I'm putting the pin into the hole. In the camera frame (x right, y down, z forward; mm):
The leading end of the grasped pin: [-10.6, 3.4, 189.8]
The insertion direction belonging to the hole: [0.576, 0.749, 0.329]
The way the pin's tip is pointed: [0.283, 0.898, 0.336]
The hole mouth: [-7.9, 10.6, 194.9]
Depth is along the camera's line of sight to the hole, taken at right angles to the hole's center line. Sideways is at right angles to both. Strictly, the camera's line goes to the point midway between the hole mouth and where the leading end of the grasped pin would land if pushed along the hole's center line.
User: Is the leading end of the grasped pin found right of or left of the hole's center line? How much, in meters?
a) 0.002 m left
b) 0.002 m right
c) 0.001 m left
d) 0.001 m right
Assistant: b
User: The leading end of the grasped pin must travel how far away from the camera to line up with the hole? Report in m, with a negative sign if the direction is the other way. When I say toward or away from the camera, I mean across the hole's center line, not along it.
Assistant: 0.003
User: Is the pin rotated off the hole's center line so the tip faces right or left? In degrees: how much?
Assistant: Left, 19°
